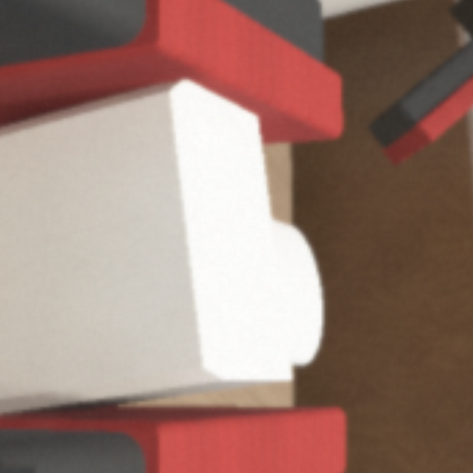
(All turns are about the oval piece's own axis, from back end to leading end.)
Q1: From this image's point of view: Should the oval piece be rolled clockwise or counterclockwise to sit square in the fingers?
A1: Clockwise
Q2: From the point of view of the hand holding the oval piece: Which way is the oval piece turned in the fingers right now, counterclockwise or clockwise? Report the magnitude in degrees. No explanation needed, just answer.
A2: Counterclockwise, 7.7°
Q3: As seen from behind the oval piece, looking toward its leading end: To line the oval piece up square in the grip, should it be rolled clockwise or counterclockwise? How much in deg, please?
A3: Clockwise, 7.7°
